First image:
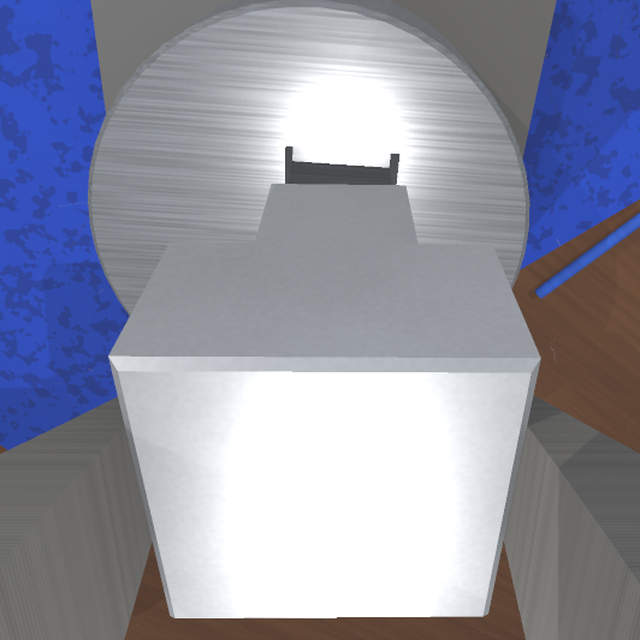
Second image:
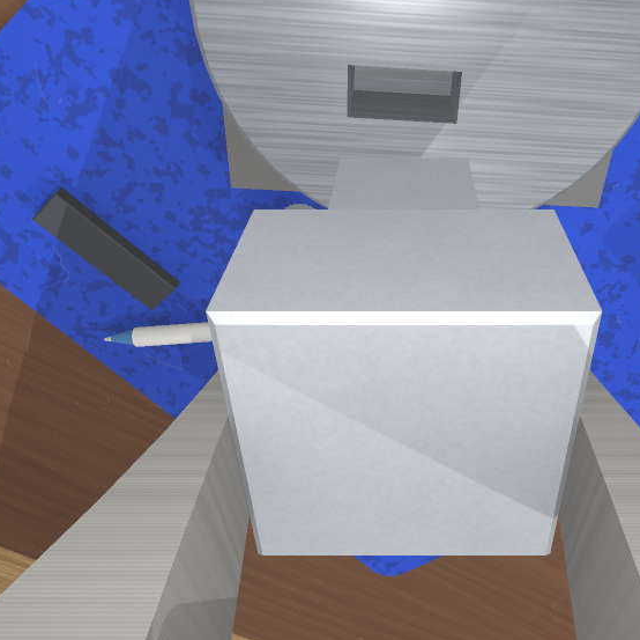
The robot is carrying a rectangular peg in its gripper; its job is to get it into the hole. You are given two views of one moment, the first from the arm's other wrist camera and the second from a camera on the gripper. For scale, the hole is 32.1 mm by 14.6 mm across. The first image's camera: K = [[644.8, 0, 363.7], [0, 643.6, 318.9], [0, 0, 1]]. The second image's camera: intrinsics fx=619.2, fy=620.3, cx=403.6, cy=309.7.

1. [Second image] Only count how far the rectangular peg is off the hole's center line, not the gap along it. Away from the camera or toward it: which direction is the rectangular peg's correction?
Toward the camera.

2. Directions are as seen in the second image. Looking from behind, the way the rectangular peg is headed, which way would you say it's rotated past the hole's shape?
Counterclockwise.
